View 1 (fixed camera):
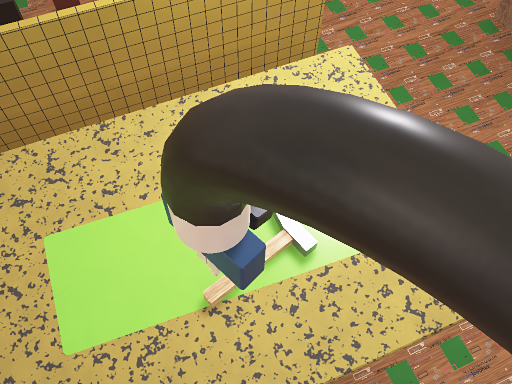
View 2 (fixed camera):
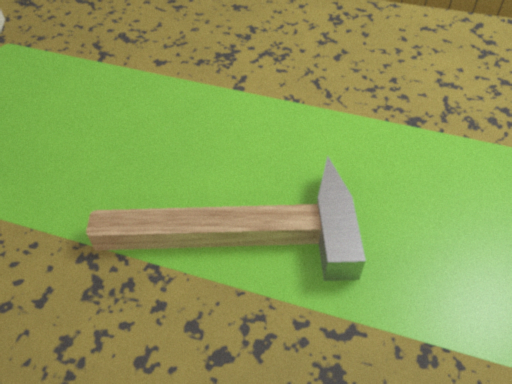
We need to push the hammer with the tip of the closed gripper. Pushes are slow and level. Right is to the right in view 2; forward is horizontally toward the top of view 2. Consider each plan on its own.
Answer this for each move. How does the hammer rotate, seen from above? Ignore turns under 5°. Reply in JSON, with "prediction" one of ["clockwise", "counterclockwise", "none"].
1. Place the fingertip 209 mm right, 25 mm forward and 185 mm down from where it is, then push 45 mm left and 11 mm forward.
{"prediction": "none"}
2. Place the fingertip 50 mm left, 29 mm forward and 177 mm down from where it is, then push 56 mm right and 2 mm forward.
{"prediction": "none"}
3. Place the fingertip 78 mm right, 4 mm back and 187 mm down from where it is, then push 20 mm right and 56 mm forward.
{"prediction": "clockwise"}
